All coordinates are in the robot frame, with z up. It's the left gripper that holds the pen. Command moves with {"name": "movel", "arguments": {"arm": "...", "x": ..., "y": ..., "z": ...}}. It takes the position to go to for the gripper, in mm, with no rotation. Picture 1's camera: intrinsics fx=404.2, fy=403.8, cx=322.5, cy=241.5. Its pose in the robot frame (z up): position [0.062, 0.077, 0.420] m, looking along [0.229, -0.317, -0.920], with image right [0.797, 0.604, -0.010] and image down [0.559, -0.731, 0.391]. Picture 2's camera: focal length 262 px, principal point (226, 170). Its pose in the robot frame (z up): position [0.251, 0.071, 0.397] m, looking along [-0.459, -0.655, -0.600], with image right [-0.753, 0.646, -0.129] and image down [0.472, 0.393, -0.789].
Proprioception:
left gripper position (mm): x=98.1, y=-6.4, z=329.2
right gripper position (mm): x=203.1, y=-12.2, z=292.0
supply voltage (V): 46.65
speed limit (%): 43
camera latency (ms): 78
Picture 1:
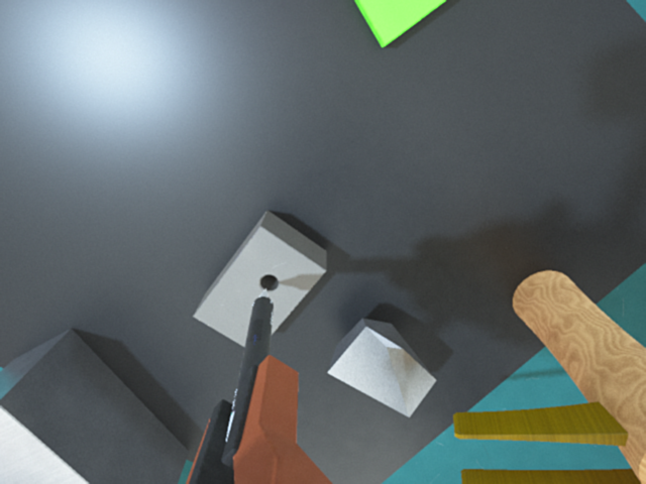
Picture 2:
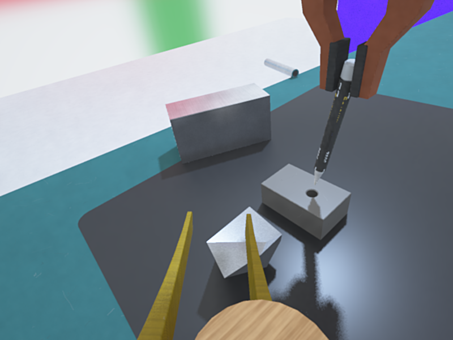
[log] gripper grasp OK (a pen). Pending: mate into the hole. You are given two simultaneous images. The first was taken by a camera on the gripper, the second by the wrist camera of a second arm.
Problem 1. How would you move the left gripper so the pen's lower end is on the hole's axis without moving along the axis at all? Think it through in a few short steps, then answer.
Now at x=98.1, y=-6.4, z=329.2
Move by x=1.5, y=-1.0, z=0.0
x: 98.1 + 1.5 = 99.6
y: -6.4 - 1.0 = -7.4
z: 329.2 + 0.0 = 329.2
Answer: {"name": "movel", "arguments": {"arm": "left", "x": 99.6, "y": -7.4, "z": 329.2}}
